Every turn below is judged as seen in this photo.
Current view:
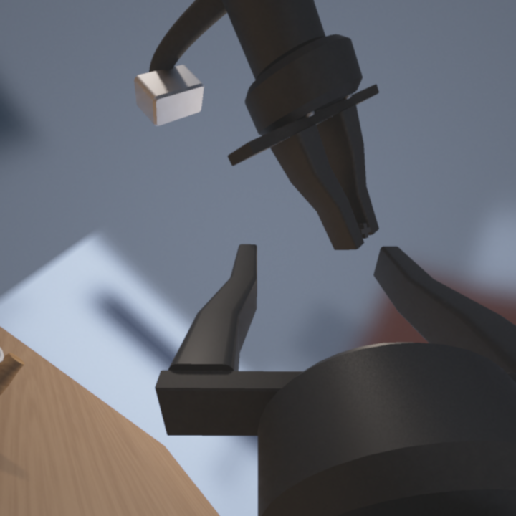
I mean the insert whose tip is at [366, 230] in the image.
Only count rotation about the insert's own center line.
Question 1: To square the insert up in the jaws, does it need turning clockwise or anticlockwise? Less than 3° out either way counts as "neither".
Anticlockwise
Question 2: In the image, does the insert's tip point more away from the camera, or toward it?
Toward
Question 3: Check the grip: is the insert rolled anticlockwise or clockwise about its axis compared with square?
Clockwise
